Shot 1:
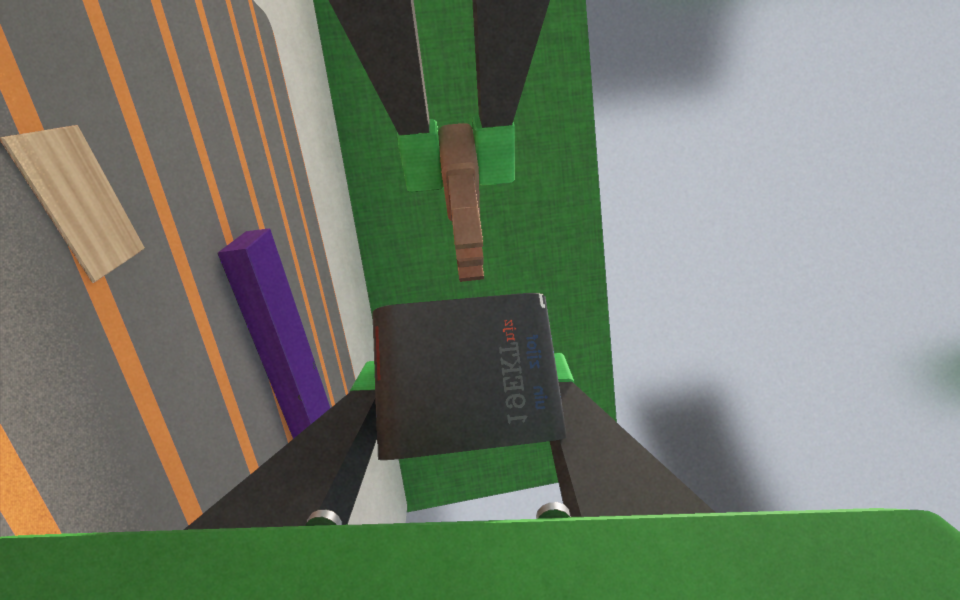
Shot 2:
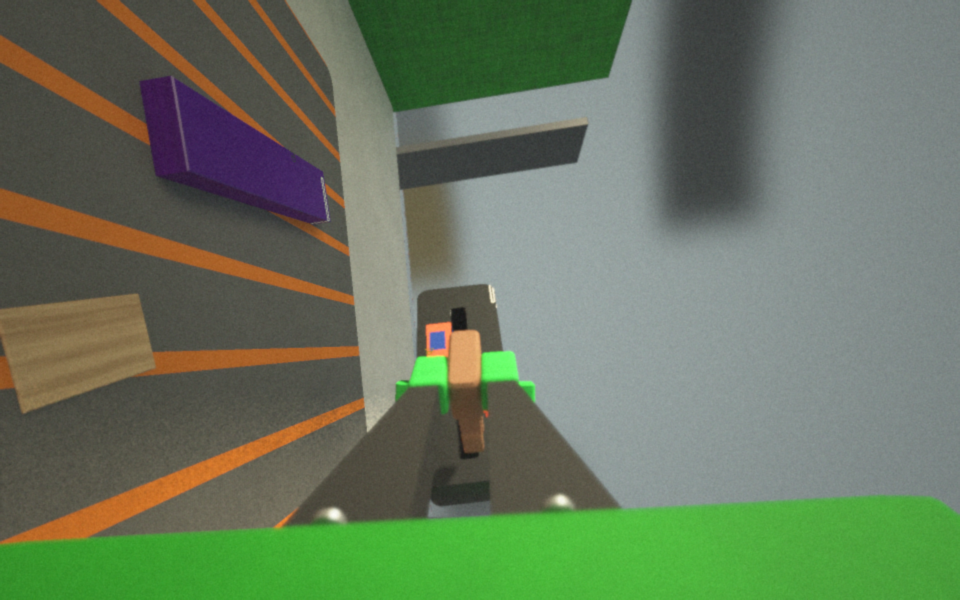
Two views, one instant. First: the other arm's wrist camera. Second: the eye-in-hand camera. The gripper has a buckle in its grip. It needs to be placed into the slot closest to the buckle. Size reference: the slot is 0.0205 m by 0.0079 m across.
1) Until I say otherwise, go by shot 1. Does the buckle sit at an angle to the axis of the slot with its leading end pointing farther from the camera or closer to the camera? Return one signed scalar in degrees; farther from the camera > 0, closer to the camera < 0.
-13
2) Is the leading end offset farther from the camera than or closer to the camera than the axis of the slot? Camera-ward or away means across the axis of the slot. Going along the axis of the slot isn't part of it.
closer
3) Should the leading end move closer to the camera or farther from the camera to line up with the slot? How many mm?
farther, 4.2 mm
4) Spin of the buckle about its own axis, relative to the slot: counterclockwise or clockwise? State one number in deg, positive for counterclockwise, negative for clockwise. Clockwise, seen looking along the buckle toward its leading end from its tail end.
-3
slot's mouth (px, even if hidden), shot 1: x=462, y=317
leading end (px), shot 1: x=470, y=263
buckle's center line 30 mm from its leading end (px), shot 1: x=460, y=177
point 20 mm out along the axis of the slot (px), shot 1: x=455, y=246
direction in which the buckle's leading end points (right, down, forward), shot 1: [0.11, 0.88, -0.46]
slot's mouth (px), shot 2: x=467, y=432
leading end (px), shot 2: x=474, y=430
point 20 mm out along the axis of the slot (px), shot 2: x=462, y=411
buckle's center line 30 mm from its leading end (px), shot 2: x=466, y=375
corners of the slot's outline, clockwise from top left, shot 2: x=455, y=409, x=474, y=407, x=479, y=457, x=458, y=460
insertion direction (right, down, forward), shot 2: [0.06, 0.63, 0.78]
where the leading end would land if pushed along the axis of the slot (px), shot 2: x=476, y=442
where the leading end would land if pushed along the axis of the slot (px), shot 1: x=475, y=312
